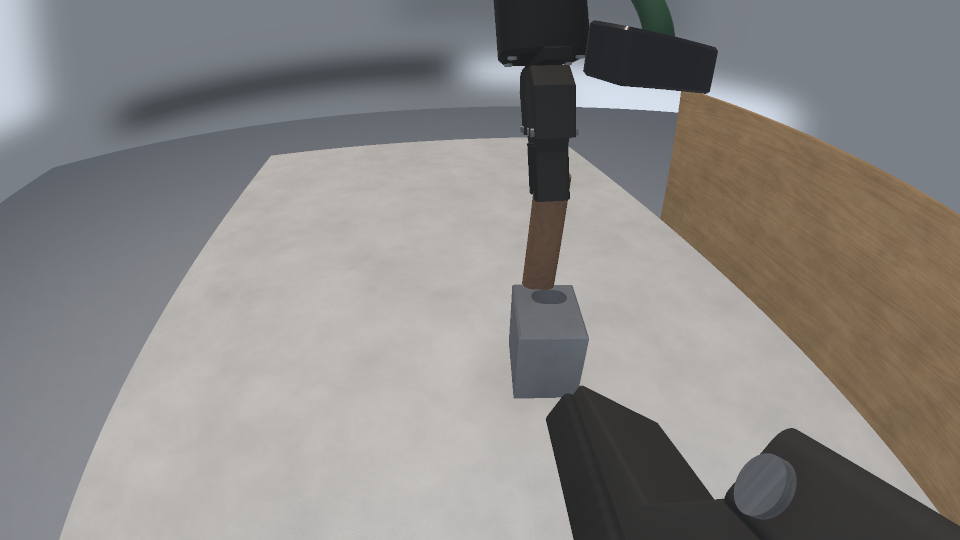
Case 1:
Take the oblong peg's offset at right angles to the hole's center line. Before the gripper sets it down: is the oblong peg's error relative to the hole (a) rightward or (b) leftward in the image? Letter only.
b

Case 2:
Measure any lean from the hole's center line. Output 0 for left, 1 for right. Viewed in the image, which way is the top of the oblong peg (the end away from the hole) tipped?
1
